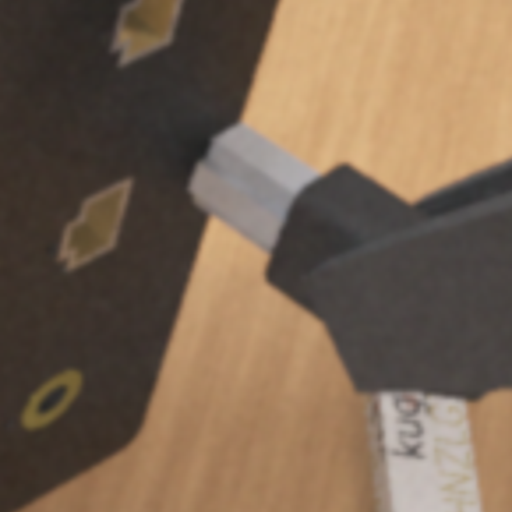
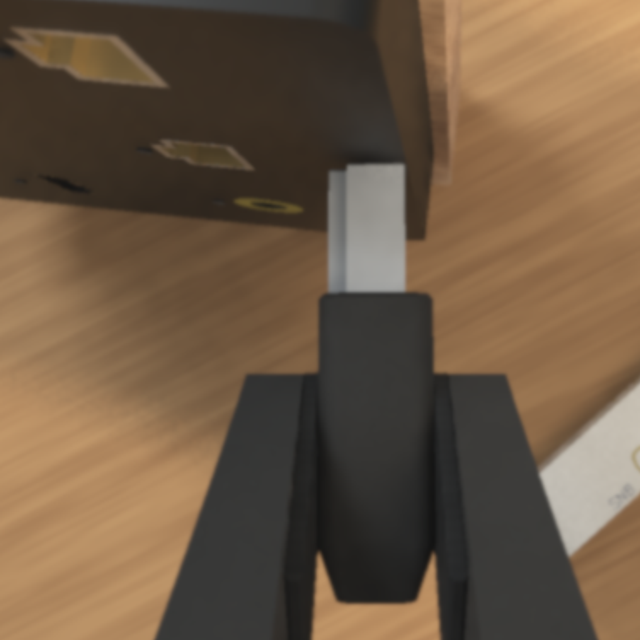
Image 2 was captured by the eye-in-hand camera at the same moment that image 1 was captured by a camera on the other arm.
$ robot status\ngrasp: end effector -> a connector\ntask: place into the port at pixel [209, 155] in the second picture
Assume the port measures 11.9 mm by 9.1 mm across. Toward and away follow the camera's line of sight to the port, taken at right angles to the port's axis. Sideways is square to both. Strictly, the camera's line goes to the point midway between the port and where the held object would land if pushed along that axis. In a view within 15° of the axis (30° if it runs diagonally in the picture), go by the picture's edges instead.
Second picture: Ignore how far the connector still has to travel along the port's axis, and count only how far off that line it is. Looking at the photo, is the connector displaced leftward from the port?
No
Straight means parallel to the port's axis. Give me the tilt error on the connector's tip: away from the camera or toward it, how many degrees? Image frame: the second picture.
Away from the camera, 2°
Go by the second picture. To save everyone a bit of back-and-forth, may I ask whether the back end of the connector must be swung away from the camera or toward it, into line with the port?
Away
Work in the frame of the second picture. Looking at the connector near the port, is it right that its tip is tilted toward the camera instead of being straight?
No
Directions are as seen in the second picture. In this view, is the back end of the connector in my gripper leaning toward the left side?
No
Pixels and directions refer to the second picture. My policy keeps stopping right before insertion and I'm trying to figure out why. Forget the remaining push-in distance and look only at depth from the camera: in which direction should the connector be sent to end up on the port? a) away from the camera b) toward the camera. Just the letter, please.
a
